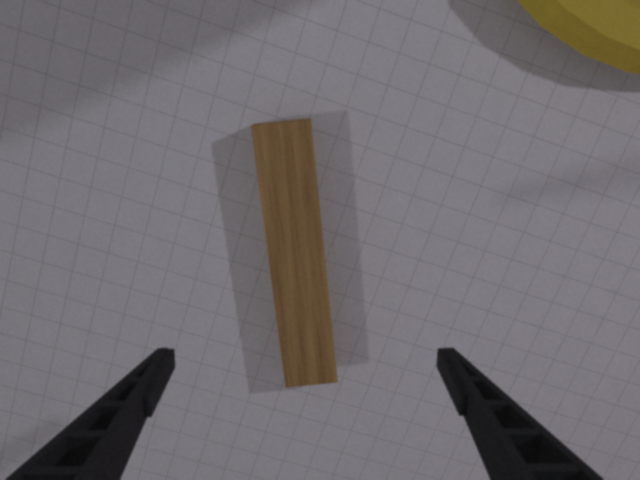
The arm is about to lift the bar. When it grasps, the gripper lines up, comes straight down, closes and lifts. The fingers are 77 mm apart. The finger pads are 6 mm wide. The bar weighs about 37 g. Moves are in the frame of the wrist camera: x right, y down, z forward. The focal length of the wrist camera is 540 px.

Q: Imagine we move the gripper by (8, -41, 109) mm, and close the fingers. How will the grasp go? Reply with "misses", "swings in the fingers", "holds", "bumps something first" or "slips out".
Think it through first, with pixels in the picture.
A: Open fingertips: (250, 225) and (405, 226)
Their height above the table: 7 mm
Way in: clear.
The fingers overlap it by 10 mm from their tips.
Width at the pads: 27 mm
Once gripped, the pads press on it head-on.
Weight: about 37 g
Center of mass: (297, 257), 16 mm horizontally from the middle of where it's gripped
The pads can hold that.
Answer: holds
